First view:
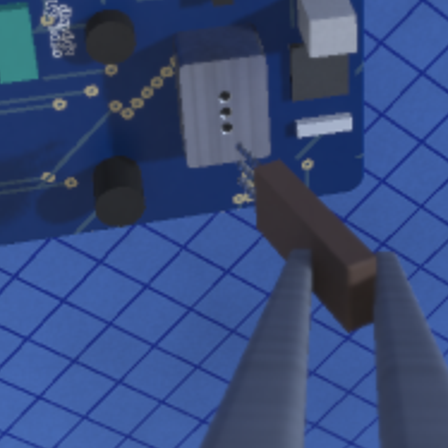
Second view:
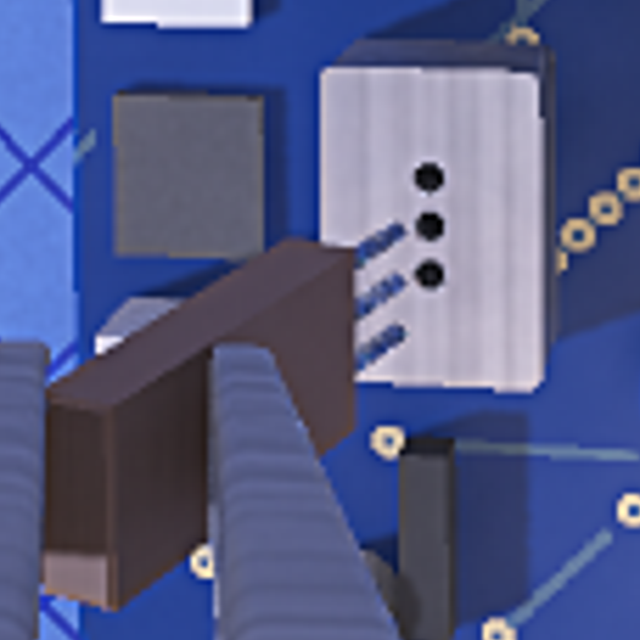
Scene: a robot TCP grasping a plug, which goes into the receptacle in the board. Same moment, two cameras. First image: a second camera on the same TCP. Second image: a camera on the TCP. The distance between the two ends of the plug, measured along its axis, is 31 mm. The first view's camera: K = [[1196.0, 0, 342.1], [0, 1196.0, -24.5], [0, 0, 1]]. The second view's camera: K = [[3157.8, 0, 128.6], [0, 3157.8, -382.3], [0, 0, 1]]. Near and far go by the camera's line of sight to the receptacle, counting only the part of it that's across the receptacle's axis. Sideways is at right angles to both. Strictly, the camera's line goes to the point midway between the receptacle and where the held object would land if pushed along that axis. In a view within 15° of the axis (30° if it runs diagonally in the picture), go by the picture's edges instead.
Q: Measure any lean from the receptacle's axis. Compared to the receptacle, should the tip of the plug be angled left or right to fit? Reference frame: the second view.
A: Left.

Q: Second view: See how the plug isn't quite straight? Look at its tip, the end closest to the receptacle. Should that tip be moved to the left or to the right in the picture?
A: Left

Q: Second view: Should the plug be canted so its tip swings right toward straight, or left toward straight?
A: Left

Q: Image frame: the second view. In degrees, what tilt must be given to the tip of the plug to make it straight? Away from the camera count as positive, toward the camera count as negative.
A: +12°

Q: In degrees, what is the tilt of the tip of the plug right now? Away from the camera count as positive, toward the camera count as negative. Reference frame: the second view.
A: -12°
